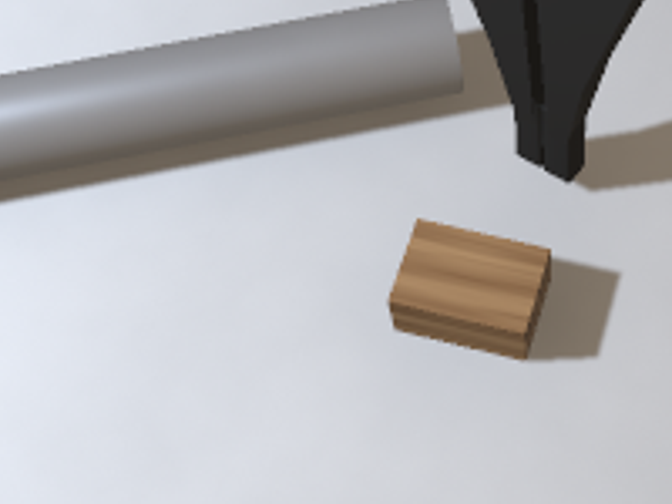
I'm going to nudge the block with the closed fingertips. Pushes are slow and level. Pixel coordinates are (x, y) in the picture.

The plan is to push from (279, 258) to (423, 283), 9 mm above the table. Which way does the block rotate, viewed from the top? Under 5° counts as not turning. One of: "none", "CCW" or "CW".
none

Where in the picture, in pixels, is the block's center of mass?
(471, 289)
